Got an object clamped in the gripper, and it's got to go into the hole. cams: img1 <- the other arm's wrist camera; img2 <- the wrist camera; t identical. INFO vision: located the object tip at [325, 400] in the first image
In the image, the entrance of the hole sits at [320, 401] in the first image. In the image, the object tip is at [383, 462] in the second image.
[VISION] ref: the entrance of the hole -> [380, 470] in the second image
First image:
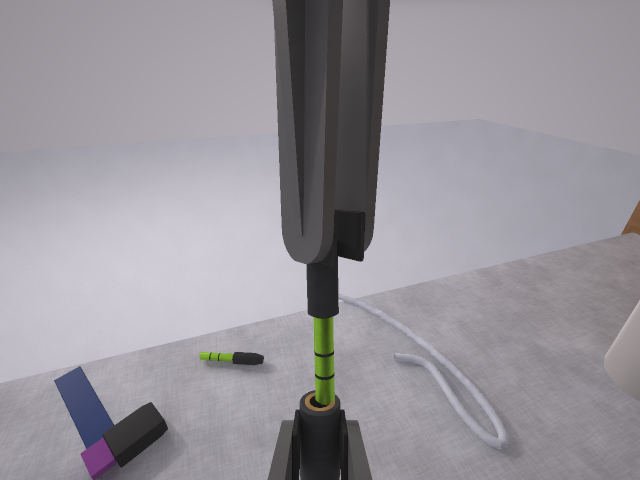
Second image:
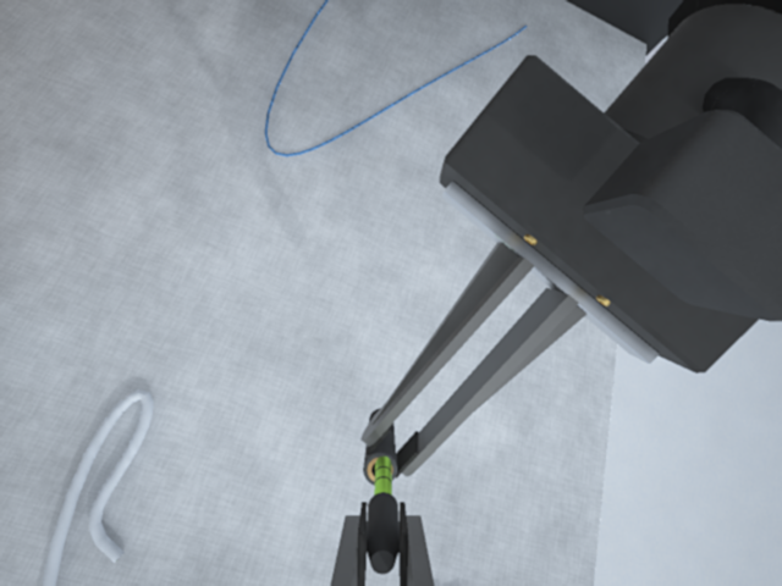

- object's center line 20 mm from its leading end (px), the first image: [323, 342]
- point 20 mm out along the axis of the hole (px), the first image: [320, 346]
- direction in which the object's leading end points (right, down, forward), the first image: [0.02, 0.99, 0.11]
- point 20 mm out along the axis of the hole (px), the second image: [379, 495]
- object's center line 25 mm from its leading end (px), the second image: [383, 498]
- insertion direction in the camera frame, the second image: [-0.02, -0.01, 1.00]
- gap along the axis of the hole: 3.1 mm
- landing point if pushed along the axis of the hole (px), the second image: [383, 459]
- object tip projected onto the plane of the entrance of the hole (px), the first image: [325, 409]
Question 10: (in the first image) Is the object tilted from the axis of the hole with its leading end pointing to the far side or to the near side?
near side
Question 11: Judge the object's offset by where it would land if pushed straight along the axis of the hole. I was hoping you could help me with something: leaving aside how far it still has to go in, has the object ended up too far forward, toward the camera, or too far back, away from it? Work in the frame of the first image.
forward
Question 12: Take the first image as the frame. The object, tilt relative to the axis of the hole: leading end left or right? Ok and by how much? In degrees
1.3° right
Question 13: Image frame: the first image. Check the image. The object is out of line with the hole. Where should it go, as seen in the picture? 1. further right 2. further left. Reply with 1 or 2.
2
